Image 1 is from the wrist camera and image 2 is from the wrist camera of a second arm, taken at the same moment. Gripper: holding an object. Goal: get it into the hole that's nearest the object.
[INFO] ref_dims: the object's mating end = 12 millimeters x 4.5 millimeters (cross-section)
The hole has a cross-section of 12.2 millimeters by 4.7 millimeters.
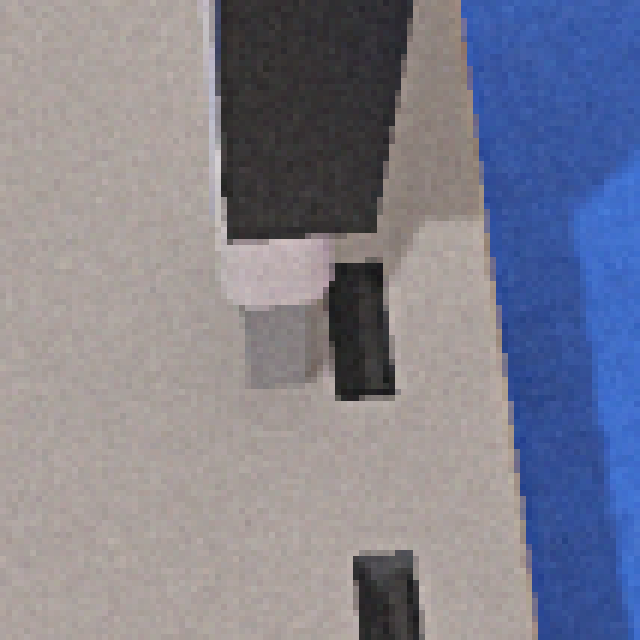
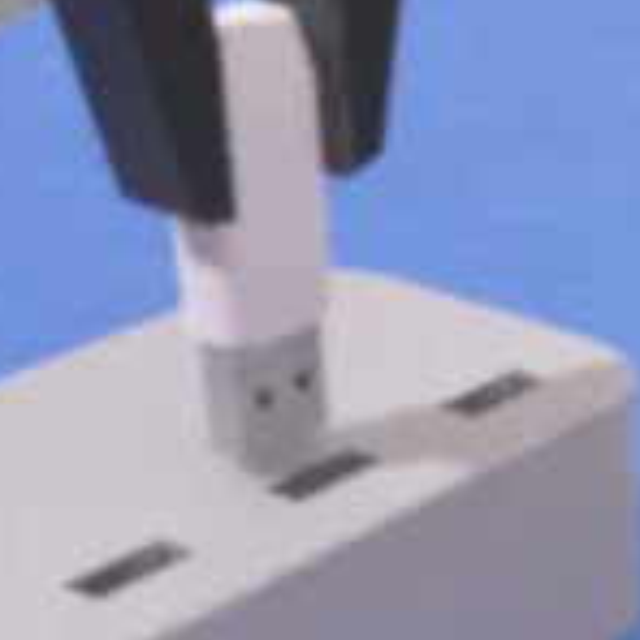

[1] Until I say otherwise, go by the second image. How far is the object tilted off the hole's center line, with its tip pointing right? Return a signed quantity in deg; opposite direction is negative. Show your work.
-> Tip at [270, 437]
30 mm back along its center line: [243, 144]
If it were straight, that would be at [243, 144]
The difference has a component of 0.0 px left
At about 11.1 px/mm, that's 0.0 / 11.1 = 0.0 mm
Its rear end leans asin(0.0 / 30) = 0° that way
Answer: 0

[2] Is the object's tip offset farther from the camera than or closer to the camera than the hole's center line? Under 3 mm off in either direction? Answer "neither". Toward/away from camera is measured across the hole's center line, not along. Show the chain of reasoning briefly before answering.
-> The second image: tip at [270, 437], hole at [324, 474]
The first image: tip at [271, 320], hole at [359, 330]
Let g be the gap along the axis, d the offset away from the second image's camera, and s the offset to the right in the second image
s ≈ -4.8 mm
In the second image it looks 4.0 mm out along the axis: 0.9 g + 0.43 d = 4.0
In the first image it looks -6.8 mm across the axis (right is positive): -0.79 d + 0.61 s = -6.8
Solving: g = 2.1 mm, d = 4.9 mm
Answer: Farther
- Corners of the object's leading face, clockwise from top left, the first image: [236, 255], [294, 251], [307, 386], [248, 391]
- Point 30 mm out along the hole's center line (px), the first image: [371, 67]
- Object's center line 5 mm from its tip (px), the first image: [271, 281]
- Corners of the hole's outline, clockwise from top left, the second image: [262, 489], [349, 448], [385, 460], [298, 502]
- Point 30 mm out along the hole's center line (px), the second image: [300, 182]
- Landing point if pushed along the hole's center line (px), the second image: [272, 456]
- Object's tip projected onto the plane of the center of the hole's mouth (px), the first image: [272, 336]
